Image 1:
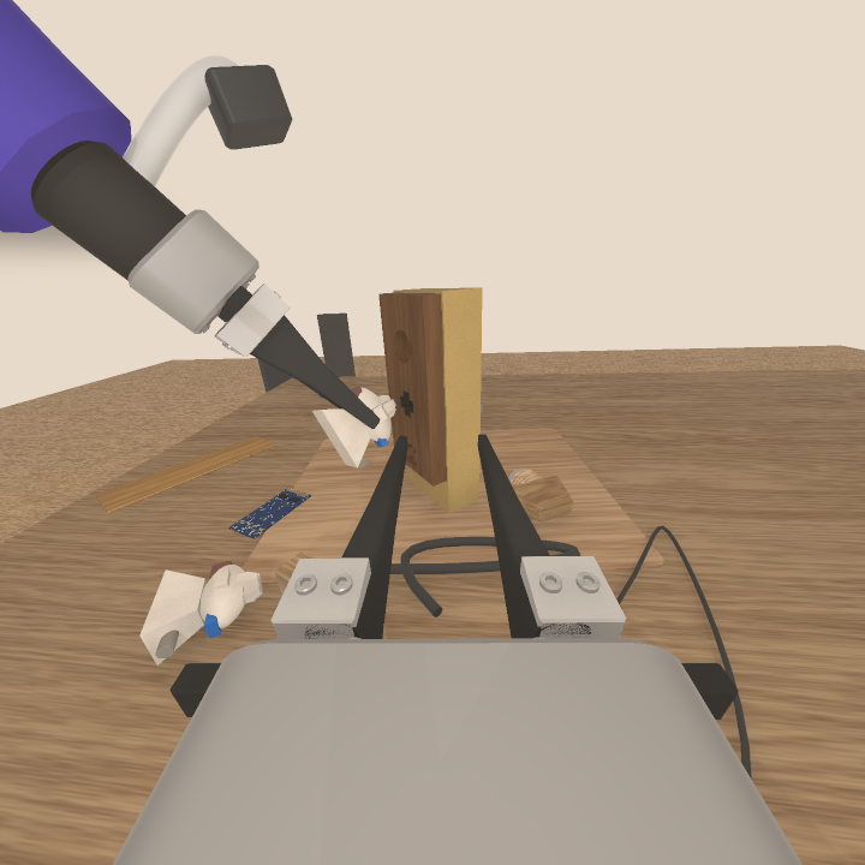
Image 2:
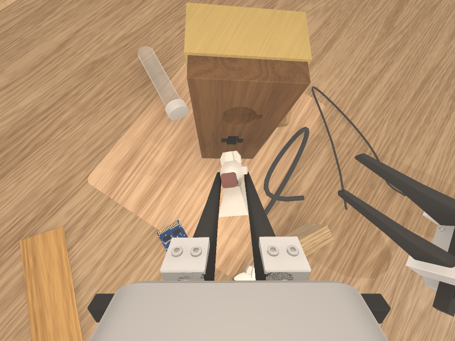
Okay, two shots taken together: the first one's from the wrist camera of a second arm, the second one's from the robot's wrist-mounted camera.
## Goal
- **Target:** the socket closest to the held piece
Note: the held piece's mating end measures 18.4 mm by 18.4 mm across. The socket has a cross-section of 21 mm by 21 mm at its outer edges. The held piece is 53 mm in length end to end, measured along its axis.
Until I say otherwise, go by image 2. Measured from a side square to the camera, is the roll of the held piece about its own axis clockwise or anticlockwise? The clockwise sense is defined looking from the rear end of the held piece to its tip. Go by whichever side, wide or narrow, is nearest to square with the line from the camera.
Anticlockwise
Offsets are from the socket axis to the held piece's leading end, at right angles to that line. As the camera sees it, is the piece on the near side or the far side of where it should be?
the near side
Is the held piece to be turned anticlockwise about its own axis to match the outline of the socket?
No
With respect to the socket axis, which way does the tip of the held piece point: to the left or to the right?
Left
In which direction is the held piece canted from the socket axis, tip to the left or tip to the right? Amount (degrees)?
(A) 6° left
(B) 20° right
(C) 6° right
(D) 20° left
A
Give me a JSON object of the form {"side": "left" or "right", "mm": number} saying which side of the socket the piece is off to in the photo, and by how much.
{"side": "left", "mm": 2.4}
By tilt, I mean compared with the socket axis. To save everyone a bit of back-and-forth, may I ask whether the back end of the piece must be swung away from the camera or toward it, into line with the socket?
Toward
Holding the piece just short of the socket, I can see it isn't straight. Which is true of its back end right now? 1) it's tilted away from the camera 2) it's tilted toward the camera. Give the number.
1
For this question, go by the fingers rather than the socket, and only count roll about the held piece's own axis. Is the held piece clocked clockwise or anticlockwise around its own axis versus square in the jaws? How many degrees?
Anticlockwise, 10°
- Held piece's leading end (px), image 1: (390, 402)
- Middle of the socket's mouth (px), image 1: (406, 404)
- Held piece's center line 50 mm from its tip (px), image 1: (338, 436)
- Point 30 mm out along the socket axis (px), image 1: (372, 412)
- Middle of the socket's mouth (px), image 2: (232, 140)
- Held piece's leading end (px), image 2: (230, 151)
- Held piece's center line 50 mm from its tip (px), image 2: (236, 204)
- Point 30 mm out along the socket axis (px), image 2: (232, 170)
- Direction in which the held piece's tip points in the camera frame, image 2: [-0.13, -0.99, -0.06]
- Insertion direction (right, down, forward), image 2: [-0.01, -0.97, 0.22]
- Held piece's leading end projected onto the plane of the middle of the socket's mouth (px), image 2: (229, 139)
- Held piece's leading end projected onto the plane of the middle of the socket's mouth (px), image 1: (404, 399)
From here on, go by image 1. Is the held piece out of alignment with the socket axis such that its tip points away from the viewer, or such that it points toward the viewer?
Away
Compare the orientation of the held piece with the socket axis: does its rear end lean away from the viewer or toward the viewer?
Toward
